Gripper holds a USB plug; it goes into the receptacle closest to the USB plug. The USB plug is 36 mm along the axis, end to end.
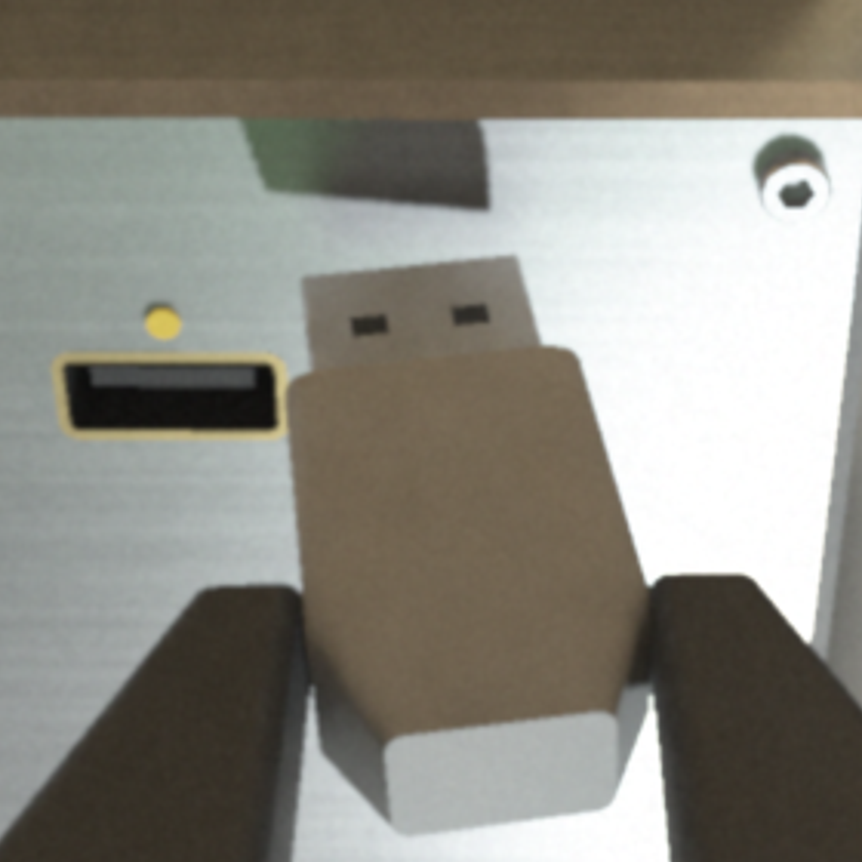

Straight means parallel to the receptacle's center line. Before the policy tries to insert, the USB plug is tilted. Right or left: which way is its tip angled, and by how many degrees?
Left, 8 degrees

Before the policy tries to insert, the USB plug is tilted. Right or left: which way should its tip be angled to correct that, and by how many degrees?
Right, 8 degrees

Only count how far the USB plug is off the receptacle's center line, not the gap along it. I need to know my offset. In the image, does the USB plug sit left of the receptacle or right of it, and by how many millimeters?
Right of it, 13 mm

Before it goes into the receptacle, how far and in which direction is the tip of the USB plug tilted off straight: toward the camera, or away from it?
2° away from the camera

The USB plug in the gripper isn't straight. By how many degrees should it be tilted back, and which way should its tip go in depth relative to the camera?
2°, tip toward the camera

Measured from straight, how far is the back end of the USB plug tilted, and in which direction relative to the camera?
2°, toward the camera

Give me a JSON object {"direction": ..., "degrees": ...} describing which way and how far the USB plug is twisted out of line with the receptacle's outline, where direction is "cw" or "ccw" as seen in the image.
{"direction": "ccw", "degrees": 2}

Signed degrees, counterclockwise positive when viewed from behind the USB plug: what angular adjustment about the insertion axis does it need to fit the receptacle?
-2

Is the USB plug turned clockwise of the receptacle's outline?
No.

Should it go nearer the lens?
No

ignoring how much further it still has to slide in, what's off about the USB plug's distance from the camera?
it's too close
